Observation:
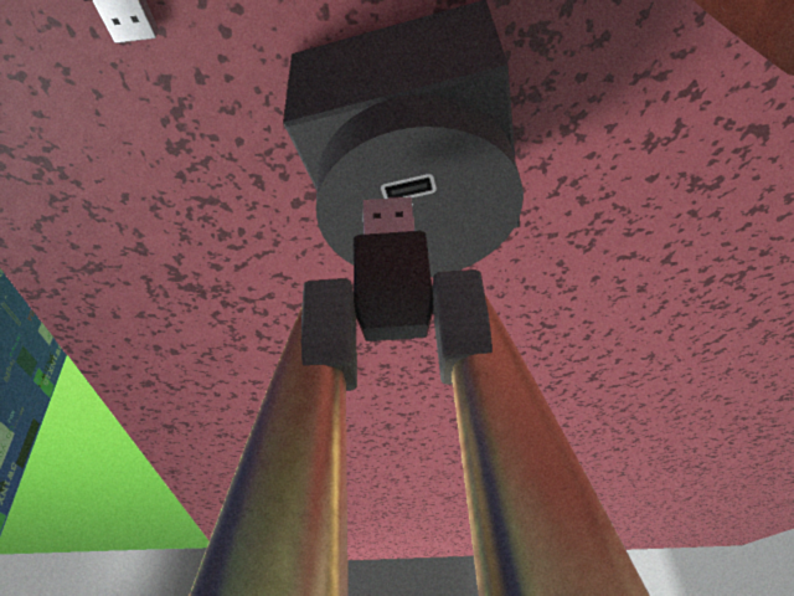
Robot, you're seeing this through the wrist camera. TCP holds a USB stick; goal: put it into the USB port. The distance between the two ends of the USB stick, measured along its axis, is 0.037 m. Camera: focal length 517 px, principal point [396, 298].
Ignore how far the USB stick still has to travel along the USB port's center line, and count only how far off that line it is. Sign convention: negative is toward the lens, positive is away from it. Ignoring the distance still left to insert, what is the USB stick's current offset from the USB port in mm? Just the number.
-5.1
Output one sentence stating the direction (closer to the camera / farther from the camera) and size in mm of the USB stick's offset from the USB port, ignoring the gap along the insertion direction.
The USB stick is 5.1 mm closer to the camera.
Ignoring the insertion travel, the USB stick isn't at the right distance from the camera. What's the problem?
It's too close to the camera.
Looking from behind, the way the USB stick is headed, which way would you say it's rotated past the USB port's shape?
Clockwise.
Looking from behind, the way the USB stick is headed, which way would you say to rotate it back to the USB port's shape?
Counterclockwise.
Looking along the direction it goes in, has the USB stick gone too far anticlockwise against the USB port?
No
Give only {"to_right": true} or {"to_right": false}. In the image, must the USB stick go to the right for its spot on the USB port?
{"to_right": true}
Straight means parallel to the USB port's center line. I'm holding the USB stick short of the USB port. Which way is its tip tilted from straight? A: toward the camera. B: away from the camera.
A
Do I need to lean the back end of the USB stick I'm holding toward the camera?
Yes.
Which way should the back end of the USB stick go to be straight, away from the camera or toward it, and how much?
Toward the camera, 3 degrees.
